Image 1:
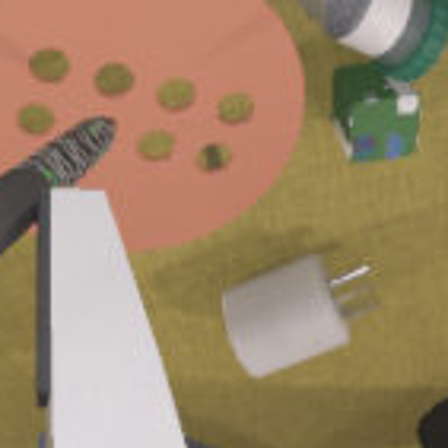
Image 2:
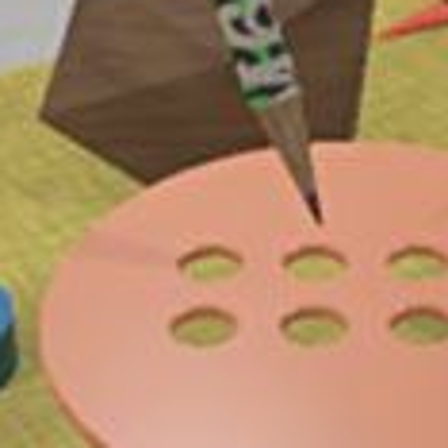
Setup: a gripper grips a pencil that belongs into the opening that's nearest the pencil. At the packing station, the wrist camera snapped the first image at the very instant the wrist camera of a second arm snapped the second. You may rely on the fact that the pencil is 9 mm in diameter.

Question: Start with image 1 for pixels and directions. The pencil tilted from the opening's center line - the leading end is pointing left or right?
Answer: Right

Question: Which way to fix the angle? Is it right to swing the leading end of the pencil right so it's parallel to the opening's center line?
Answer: No

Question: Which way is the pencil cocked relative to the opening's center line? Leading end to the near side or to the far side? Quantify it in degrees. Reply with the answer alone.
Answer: 26° to the far side

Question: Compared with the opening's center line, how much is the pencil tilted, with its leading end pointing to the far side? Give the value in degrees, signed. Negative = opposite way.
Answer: 26

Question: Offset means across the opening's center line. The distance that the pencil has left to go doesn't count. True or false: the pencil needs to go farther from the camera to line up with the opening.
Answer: False

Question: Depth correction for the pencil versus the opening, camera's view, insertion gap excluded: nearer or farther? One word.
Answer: nearer

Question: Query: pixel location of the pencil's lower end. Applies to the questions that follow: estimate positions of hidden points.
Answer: (114, 120)

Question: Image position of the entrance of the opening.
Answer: (114, 81)

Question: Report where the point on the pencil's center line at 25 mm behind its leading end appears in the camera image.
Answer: (94, 136)

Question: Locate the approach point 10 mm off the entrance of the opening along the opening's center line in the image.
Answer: (115, 102)

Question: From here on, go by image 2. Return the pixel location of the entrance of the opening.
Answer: (314, 261)

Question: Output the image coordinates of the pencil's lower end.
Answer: (320, 224)

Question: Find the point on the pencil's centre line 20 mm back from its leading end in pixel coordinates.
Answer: (278, 107)

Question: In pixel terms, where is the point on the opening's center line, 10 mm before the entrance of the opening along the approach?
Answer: (314, 210)

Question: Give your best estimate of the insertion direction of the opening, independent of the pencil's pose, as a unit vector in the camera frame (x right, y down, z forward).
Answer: [0.01, 0.87, 0.50]

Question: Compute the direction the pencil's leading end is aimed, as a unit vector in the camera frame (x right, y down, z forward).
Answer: [0.33, 0.93, 0.14]

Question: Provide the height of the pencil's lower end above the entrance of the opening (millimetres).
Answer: 10.5

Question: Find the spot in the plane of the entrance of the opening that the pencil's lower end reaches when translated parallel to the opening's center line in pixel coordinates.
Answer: (321, 279)

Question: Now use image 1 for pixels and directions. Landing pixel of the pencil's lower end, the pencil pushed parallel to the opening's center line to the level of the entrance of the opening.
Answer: (113, 98)

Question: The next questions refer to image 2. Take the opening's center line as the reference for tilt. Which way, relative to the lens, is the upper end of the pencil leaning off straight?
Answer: Away from the lens

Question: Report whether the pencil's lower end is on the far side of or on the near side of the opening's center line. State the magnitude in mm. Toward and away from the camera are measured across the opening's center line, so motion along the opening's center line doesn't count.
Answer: 5.0 mm to the near side

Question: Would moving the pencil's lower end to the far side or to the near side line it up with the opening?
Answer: Far side
